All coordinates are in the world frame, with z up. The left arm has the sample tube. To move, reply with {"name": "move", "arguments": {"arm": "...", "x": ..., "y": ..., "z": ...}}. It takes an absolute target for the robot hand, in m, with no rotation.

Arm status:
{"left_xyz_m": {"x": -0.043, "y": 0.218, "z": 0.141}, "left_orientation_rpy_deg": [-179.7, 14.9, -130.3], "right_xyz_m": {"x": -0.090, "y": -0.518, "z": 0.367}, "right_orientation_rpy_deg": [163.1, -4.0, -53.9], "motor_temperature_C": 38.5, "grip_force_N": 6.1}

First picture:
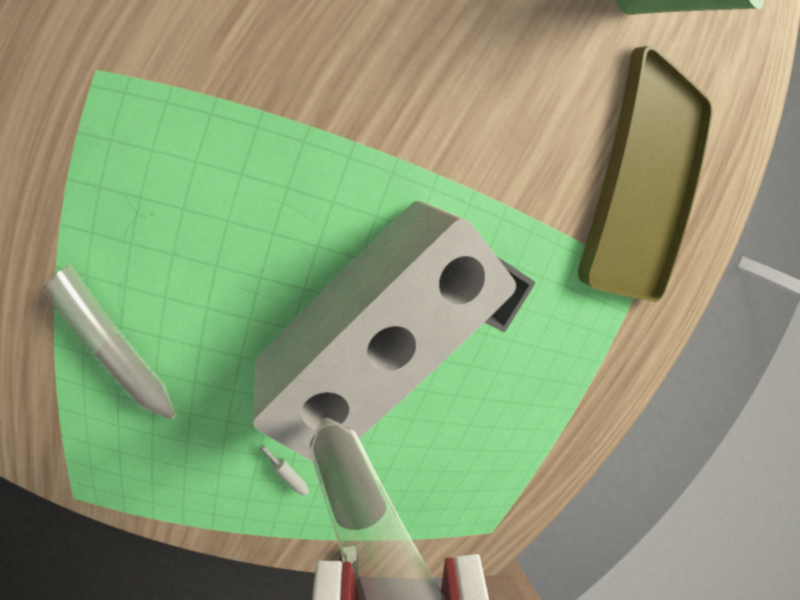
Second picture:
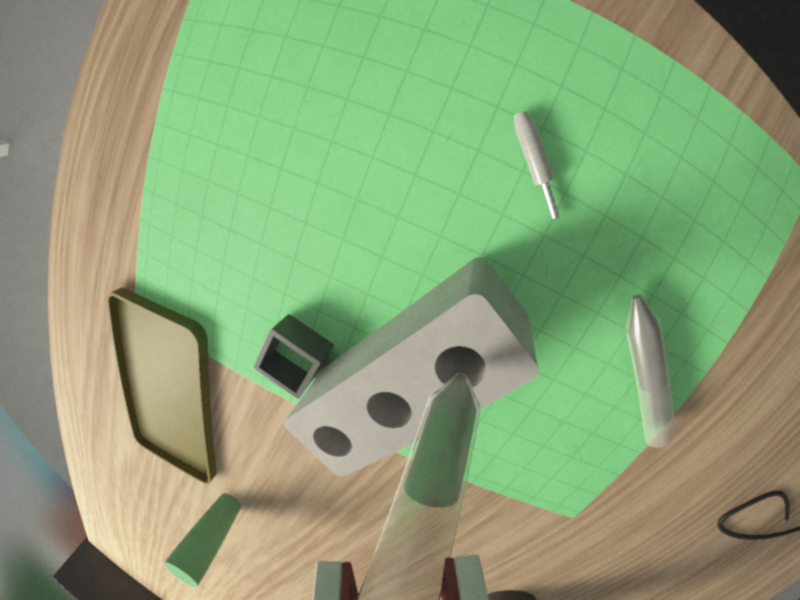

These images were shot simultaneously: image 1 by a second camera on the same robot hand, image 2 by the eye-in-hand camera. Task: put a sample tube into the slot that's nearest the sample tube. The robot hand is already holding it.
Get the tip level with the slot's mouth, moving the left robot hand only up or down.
{"name": "move", "arguments": {"arm": "left", "x": -0.043, "y": 0.218, "z": 0.134}}
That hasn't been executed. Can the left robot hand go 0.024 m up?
{"name": "move", "arguments": {"arm": "left", "x": -0.043, "y": 0.218, "z": 0.165}}
